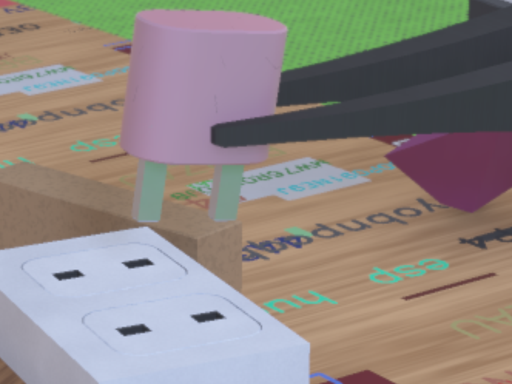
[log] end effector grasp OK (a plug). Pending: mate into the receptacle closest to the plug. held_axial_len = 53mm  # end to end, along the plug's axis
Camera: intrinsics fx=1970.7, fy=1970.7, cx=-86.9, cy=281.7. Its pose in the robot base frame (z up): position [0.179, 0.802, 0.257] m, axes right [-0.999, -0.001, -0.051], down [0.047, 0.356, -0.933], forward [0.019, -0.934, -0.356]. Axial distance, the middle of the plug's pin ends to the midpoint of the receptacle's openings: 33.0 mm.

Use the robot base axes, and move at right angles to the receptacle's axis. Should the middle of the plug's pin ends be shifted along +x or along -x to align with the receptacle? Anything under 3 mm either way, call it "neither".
neither
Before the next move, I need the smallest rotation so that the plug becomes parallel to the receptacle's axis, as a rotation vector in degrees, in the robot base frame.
[-2, 8, 0]
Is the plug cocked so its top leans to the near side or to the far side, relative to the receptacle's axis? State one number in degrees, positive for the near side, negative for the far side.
-3
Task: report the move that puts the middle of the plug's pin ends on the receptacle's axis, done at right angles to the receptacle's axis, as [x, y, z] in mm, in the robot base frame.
[2.3, -9.9, 0.0]
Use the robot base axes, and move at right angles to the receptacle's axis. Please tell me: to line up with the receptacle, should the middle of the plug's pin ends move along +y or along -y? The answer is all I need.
-y
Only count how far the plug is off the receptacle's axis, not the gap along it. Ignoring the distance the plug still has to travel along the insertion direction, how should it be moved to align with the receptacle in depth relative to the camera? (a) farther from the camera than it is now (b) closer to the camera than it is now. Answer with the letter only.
a
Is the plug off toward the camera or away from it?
toward
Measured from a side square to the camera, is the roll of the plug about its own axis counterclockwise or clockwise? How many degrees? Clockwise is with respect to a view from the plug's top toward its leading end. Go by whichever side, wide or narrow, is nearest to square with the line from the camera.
Counterclockwise, 28 degrees
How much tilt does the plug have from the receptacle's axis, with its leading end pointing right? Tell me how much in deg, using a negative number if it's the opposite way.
-8
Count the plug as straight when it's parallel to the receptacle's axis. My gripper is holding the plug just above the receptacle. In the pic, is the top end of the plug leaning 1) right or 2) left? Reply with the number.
1
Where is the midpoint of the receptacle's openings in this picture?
[170, 323]
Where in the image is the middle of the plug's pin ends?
[183, 219]
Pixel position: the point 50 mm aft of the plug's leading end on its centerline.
[210, 30]
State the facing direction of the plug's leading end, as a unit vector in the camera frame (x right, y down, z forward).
[-0.09, 0.94, 0.33]
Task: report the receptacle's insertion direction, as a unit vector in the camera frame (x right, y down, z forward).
[0.05, 0.93, 0.36]
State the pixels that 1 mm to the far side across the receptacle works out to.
1.4
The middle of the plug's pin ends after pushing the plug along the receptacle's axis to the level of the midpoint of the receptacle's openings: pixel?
[184, 337]
